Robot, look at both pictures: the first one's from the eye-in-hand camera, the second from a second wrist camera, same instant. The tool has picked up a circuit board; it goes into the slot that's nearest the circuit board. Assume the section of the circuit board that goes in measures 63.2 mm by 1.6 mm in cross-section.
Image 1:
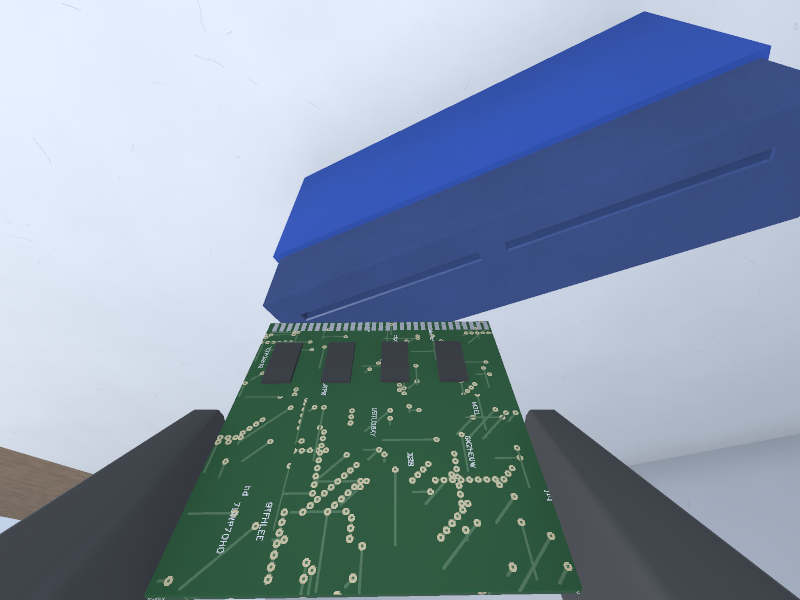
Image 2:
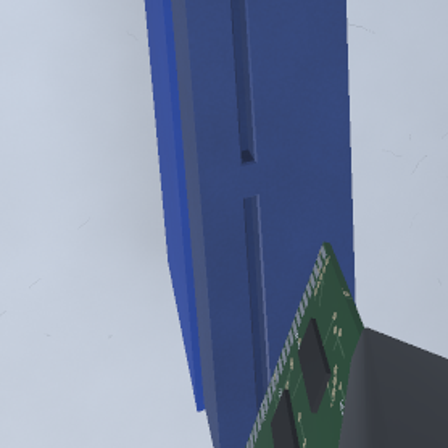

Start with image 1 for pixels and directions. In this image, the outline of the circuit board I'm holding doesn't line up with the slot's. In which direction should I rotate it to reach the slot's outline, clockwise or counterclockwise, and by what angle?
Counterclockwise, 25.1°.
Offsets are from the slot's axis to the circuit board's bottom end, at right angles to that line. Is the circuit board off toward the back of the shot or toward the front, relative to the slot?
Toward the front
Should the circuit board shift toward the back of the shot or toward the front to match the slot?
Toward the back
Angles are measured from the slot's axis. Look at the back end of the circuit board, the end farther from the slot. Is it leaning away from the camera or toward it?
Toward it
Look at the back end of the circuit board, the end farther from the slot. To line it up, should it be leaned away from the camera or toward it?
Away
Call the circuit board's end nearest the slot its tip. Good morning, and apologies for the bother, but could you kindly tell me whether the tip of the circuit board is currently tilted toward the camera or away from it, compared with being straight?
Away
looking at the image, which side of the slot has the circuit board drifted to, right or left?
left
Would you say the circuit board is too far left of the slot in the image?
Yes
